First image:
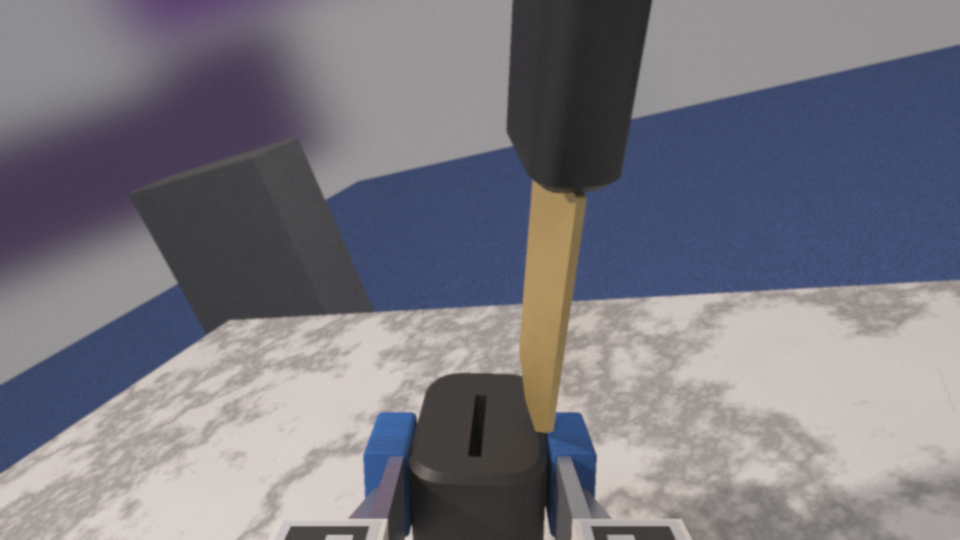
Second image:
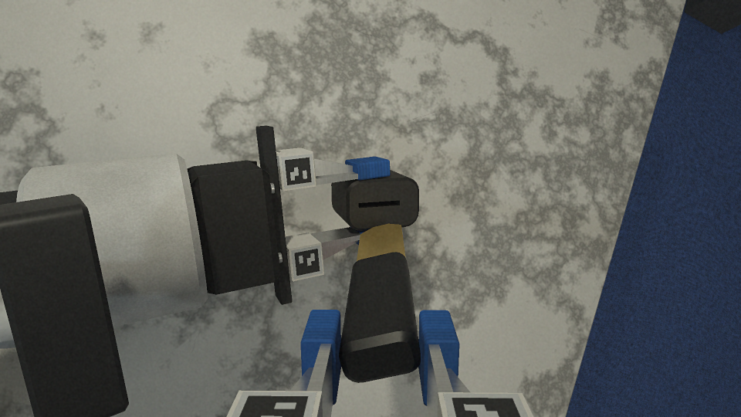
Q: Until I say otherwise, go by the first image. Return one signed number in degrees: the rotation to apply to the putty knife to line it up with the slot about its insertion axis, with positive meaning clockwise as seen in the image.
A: 14.2
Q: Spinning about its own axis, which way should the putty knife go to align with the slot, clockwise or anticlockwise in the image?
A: It should go clockwise.
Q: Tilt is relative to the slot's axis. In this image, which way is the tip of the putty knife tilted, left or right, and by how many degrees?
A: Left, 2.2 degrees
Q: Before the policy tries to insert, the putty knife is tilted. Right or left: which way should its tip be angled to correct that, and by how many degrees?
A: Right, 2.2 degrees
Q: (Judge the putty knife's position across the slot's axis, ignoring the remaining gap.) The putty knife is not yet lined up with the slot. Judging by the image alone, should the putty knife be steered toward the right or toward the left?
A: Toward the left
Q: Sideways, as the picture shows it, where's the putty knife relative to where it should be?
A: Too far right
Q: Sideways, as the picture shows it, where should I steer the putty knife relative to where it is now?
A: Further left
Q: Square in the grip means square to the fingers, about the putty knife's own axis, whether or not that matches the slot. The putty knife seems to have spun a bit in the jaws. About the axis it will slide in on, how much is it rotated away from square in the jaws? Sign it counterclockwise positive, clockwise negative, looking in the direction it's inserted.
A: 14.0°
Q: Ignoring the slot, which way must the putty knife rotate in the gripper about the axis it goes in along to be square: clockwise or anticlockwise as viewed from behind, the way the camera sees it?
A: clockwise
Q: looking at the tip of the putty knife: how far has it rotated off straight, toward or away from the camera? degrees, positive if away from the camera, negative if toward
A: +17.8°
